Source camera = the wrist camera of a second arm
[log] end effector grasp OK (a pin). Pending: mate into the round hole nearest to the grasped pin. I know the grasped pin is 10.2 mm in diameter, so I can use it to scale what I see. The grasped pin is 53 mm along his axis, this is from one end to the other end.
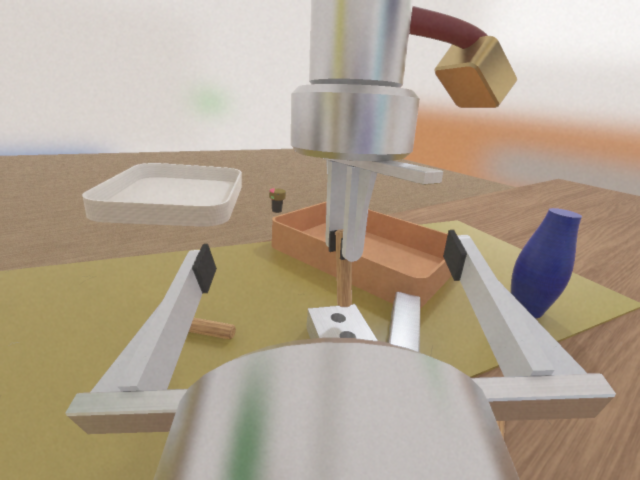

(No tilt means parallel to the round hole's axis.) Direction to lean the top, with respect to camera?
Toward the camera.
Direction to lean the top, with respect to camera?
Toward the camera.
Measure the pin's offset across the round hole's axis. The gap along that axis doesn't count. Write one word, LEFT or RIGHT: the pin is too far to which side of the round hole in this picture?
RIGHT
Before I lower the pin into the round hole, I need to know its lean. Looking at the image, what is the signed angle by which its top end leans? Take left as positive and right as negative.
9°
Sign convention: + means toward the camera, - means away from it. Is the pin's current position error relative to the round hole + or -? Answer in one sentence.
The error is +.
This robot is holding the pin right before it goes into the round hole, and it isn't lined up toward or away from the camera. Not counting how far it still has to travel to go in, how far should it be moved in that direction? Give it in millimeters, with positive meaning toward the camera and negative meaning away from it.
-3.6 mm
